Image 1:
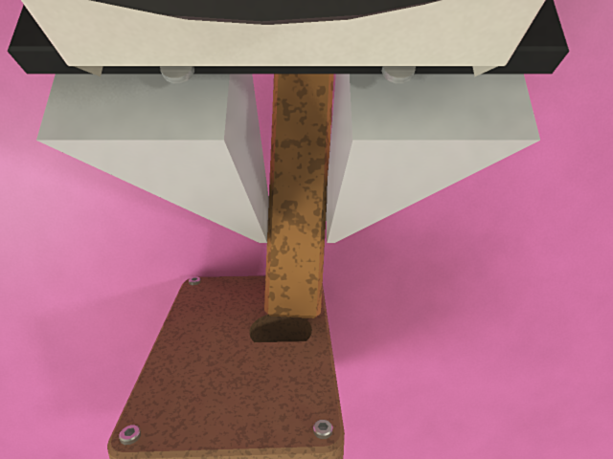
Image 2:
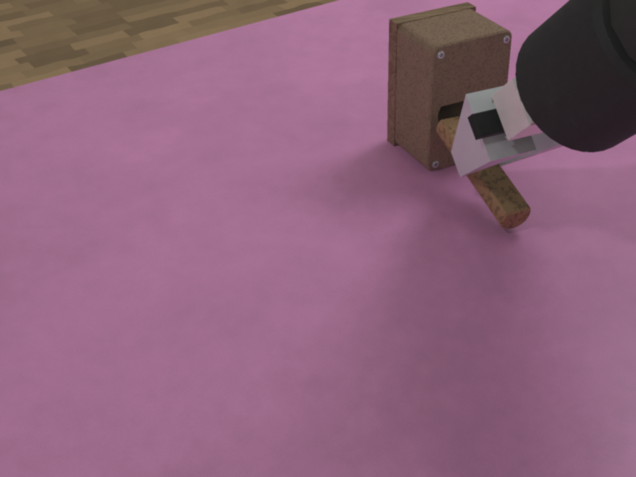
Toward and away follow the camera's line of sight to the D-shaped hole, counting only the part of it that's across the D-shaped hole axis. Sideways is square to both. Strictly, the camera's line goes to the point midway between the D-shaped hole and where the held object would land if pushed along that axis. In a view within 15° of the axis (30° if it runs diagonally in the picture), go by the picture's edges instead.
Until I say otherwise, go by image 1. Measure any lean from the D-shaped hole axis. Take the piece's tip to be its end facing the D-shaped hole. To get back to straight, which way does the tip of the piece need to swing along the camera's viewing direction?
Away from the camera
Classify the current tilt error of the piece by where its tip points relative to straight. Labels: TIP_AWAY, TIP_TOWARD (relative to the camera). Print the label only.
TIP_TOWARD
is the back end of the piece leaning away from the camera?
yes
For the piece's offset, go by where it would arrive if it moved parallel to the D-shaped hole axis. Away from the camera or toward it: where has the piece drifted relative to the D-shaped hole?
Away from it
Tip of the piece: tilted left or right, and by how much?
Left by 4°
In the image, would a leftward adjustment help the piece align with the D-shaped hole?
Yes
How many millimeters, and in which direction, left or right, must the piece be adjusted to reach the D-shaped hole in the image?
4 mm, left
